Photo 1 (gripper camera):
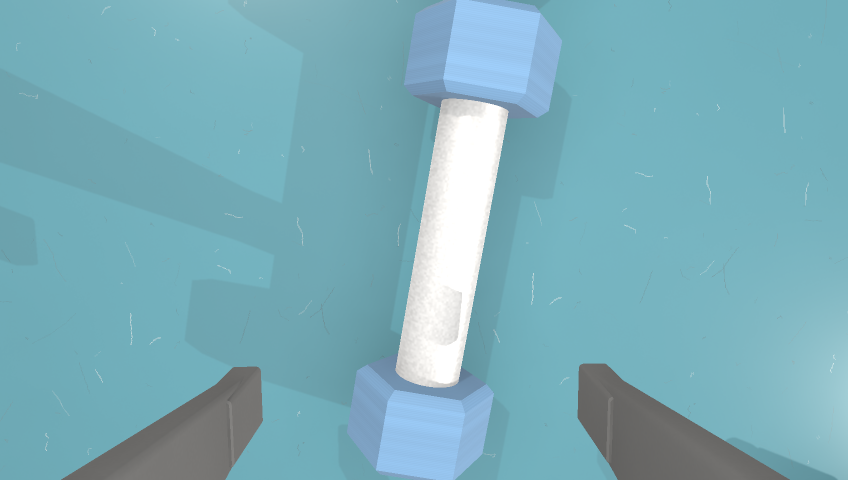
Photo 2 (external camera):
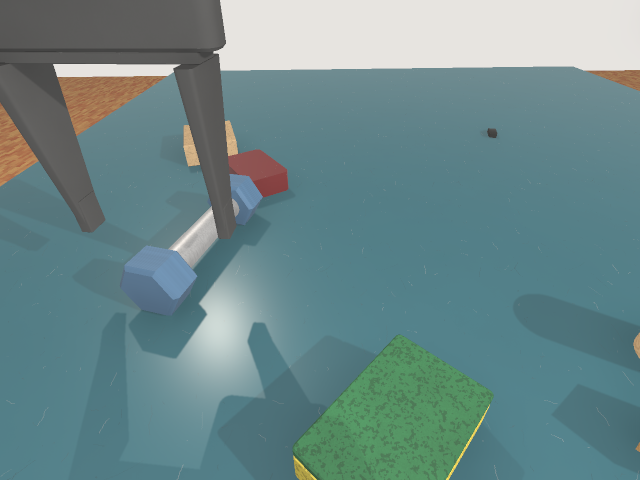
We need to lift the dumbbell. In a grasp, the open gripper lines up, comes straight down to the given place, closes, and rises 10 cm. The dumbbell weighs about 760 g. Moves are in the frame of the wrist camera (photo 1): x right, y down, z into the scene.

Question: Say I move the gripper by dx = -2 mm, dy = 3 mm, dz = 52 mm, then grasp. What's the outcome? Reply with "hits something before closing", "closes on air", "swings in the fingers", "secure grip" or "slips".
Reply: swings in the fingers

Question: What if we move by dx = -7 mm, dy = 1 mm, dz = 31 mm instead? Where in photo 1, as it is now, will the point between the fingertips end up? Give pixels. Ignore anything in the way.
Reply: (402, 371)

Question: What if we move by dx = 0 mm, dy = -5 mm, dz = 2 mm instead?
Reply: (420, 373)

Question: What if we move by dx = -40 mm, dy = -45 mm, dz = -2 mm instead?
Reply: (289, 248)

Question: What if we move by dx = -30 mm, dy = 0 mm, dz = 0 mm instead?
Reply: (323, 393)

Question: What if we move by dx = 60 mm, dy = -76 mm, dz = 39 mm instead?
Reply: (576, 165)

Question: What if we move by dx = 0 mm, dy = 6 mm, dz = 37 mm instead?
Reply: (421, 380)
